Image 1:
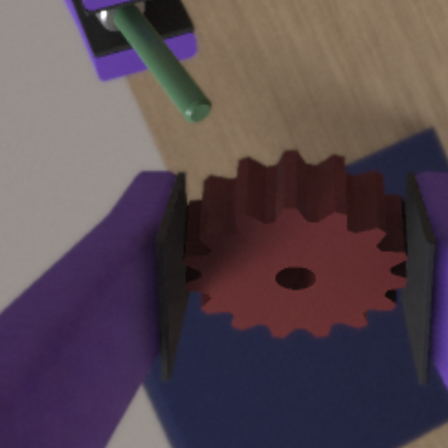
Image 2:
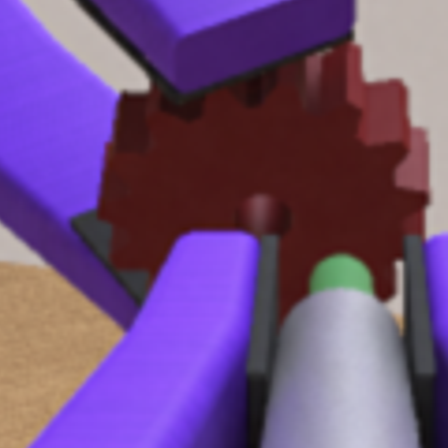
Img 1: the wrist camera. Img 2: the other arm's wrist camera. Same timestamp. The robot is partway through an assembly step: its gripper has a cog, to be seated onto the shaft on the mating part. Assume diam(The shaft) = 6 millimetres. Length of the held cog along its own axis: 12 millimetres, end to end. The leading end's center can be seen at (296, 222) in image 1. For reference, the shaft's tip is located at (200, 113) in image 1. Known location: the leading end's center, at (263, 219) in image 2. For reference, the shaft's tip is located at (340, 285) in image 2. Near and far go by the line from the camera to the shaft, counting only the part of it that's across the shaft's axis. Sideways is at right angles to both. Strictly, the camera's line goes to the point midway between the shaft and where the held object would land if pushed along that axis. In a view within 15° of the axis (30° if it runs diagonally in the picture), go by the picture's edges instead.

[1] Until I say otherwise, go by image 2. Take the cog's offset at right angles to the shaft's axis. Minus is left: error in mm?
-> -8.8 mm

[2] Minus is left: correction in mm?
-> 8.8 mm

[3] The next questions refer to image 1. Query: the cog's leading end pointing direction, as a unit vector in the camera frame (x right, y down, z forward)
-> [0.03, -0.81, 0.59]

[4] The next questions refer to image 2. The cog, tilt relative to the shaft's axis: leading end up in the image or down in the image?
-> down

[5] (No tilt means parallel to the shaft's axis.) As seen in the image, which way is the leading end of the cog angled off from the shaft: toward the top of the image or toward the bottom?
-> bottom

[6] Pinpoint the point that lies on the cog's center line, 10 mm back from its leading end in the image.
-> (266, 165)

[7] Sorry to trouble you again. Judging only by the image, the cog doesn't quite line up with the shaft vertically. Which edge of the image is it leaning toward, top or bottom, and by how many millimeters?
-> Top, 1.4 mm

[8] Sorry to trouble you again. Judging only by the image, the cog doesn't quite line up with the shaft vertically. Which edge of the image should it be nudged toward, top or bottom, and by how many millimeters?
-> Bottom, 1.4 mm

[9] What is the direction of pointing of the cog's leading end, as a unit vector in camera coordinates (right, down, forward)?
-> [-0.06, 0.68, -0.73]

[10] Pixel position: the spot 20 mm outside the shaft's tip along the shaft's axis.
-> (340, 255)

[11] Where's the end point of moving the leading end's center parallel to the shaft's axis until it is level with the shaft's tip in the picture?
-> (249, 269)

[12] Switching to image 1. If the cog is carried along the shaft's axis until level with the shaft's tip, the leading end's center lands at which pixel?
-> (190, 84)

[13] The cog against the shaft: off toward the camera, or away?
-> toward the camera

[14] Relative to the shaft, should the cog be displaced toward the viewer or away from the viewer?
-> Away from the viewer
